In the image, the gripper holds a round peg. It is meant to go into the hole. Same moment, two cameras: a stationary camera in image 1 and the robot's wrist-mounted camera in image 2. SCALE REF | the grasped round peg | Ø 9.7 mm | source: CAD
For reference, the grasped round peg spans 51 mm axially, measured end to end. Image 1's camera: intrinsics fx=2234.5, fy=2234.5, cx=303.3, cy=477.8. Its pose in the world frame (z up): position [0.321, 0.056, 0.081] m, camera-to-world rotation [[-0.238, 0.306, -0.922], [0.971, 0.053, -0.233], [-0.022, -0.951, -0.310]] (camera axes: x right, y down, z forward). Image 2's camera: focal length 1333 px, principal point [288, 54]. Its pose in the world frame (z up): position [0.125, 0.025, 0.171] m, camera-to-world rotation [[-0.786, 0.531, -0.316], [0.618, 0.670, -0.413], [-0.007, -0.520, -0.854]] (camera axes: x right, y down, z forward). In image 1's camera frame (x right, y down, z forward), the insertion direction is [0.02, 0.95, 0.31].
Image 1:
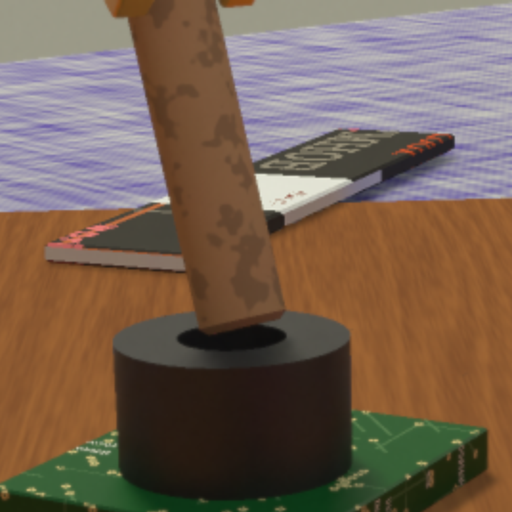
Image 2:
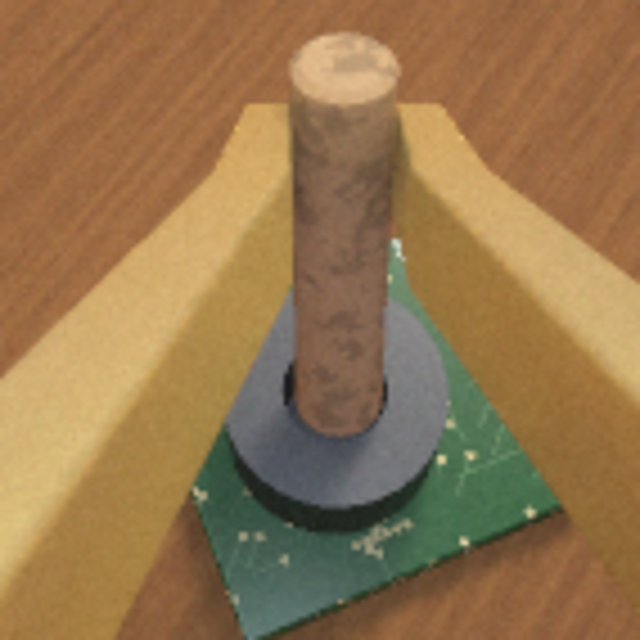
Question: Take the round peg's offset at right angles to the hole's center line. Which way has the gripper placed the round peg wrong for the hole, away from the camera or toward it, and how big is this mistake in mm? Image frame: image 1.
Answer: Toward the camera, 1.4 mm.
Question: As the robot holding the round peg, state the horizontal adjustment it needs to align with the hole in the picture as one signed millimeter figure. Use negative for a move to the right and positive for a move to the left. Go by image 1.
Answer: +1.4 mm
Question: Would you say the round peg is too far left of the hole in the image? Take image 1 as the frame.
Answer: No
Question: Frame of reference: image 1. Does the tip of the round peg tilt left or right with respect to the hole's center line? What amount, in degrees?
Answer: Right, 11°
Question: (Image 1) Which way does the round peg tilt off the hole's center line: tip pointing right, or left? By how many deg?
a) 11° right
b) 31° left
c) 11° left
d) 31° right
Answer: a
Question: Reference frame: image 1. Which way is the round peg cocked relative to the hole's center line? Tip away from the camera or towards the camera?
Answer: Towards
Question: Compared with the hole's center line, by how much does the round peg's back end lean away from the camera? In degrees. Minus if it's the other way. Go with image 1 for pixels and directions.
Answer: 15
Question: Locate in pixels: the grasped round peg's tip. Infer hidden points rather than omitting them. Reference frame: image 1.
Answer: [244, 327]
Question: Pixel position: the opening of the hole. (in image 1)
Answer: [231, 336]
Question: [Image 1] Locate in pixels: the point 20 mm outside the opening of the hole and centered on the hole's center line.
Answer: [225, 154]
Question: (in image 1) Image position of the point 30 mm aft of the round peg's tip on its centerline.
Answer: [182, 55]
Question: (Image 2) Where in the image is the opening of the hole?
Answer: [335, 390]
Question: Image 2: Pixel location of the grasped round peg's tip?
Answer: [338, 403]
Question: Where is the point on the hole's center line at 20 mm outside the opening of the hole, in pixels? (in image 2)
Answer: [339, 330]
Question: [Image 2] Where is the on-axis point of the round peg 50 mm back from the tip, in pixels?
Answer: [344, 69]
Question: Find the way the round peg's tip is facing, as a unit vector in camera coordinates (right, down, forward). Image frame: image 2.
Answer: [0.01, 0.76, 0.65]
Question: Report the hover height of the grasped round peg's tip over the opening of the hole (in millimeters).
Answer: 1.4 mm
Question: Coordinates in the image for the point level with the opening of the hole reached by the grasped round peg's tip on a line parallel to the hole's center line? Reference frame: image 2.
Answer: [338, 407]
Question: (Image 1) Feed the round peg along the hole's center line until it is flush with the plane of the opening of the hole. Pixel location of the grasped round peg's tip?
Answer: [244, 339]
